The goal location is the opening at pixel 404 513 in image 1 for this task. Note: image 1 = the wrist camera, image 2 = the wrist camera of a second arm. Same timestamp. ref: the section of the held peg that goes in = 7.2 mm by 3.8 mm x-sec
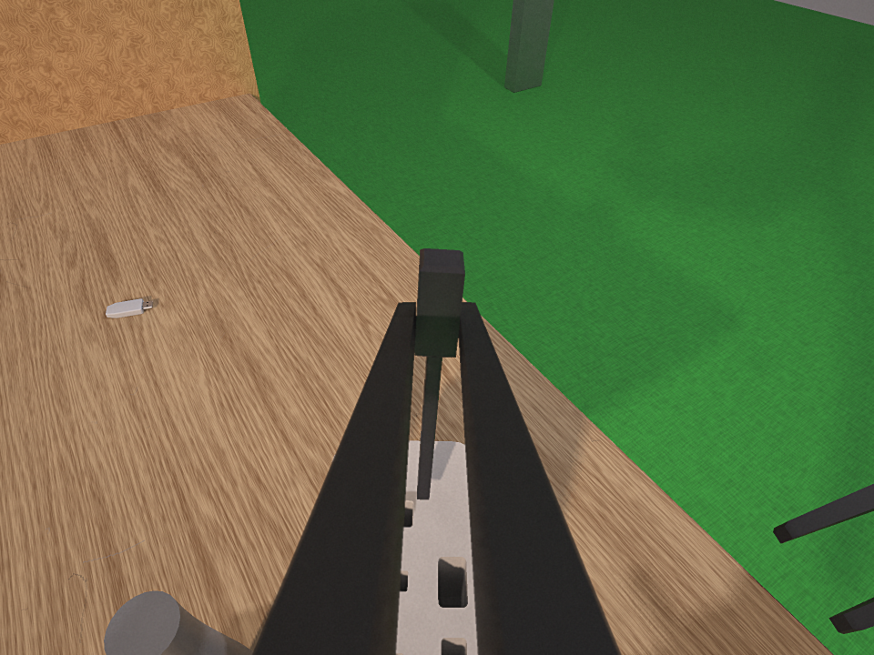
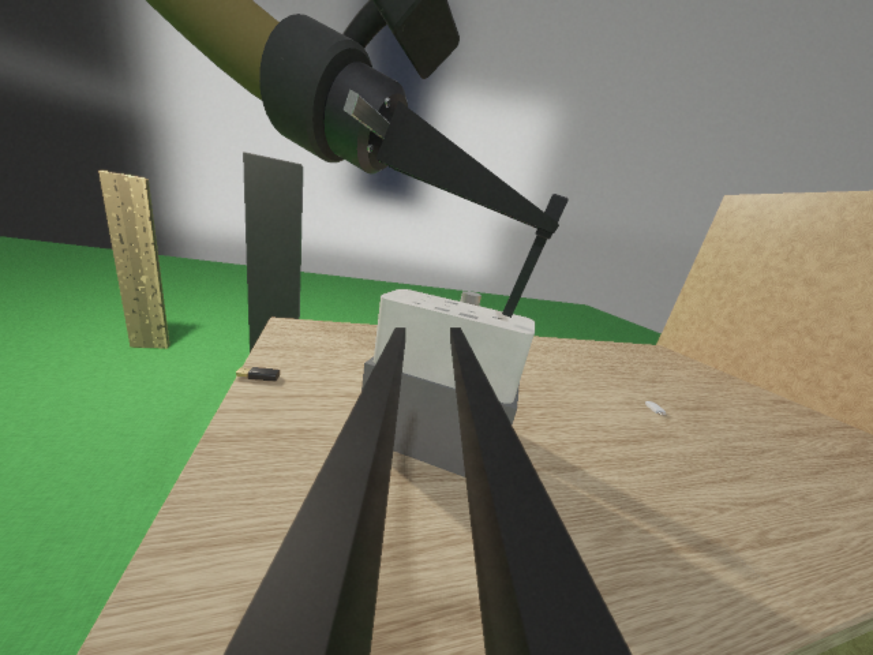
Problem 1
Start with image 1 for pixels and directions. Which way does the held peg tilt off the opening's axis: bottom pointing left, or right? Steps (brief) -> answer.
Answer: Bottom at (423, 490)
50 mm back along its center line: (433, 366)
If it were straight, that would be at (423, 388)
The difference has a component of 11.4 px right
At about 3.97 px/mm, that's 11.4 / 3.97 = 2.9 mm
Its top leans asin(2.9 / 50) = 3° that way, so its bottom points left
So: Left
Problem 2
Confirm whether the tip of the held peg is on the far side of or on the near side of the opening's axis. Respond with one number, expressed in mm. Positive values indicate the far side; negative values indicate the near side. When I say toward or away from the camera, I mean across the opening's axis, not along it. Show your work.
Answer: Image 1: bottom at (423, 490), opening at (404, 513)
Image 2: bottom at (506, 315), opening at (498, 318)
Let g be the gap along the axis, d the offset away from image 1's camera, and s the offset to the right in image 1
s ≈ 5.9 mm
In image 1 it looks 6.4 mm out along the axis: 0.44 g + 0.9 d - 0.03 s = 6.4
In image 2 it looks 3.2 mm out along the axis: 0.97 g - 0.23 s = 3.2
Solving: g = 4.7 mm, d = 5.0 mm
So: 5.0
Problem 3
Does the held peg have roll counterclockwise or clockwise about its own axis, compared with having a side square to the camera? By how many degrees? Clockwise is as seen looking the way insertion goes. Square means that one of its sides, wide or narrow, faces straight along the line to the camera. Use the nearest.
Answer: 3° counterclockwise
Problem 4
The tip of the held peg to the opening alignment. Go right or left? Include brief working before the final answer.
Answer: Bottom at (423, 490), opening at (404, 513)
Gap along the axis ≈ 4.7 mm
Pushed straight in, it lands at (423, 497)
Its miss has a component of 18.8 px right
Scale that way ≈ 3.19 px/mm
Offset = 18.8 / 3.19 = 5.9 mm
So: Left
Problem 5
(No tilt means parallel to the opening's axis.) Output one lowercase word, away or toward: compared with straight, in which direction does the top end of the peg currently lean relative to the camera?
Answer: away
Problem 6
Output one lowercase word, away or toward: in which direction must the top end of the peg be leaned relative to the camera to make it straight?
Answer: toward
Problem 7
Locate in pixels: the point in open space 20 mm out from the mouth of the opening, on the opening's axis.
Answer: (403, 480)
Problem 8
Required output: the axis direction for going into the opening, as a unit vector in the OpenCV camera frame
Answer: [-0.02, 0.71, 0.70]
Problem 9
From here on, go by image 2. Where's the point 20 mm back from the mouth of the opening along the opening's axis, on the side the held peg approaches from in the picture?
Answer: (505, 292)
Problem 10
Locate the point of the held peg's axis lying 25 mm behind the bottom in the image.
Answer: (521, 283)
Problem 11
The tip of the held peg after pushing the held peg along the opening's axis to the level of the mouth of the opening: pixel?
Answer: (504, 321)
